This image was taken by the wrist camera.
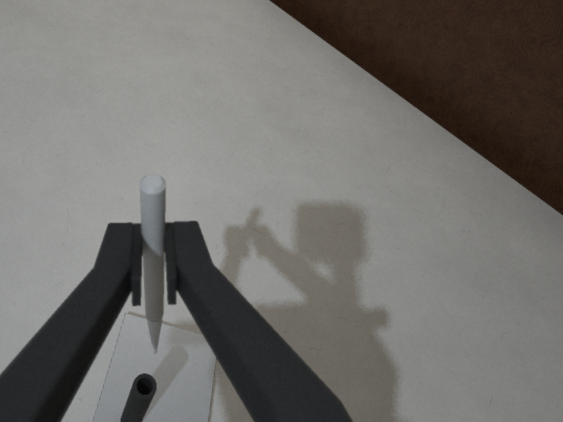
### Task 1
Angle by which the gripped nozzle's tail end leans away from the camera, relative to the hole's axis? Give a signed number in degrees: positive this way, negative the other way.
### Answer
-4
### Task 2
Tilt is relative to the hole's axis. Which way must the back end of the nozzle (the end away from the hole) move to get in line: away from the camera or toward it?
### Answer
Away from the camera
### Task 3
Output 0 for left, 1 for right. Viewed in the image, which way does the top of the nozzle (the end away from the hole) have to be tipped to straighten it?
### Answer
1
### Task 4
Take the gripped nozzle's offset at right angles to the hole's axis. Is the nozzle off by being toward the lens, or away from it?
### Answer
Away from the lens, 2.6 mm.
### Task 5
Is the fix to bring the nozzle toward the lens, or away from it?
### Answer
Toward the lens, 2.6 mm.
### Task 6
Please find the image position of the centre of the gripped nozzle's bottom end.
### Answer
[155, 352]
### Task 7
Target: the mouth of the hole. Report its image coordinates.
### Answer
[144, 386]
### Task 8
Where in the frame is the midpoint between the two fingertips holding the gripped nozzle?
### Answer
[153, 234]
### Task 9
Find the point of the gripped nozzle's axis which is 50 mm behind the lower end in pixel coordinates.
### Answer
[154, 295]
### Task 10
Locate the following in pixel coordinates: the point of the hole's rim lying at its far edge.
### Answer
[147, 378]
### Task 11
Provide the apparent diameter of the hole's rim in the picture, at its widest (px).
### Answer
17 px
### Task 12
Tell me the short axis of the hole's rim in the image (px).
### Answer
16 px
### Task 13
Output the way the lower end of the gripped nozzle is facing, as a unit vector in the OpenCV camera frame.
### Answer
[-0.04, 0.71, 0.71]
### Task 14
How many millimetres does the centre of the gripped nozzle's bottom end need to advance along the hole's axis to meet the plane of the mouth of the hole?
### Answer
31.2 mm
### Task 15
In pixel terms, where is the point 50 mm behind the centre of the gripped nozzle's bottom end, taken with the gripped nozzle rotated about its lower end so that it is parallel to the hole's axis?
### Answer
[177, 294]
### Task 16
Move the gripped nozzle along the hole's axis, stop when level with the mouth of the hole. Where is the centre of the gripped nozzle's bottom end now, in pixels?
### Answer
[144, 379]
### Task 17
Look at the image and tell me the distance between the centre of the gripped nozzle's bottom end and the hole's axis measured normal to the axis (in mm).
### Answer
2.9 mm
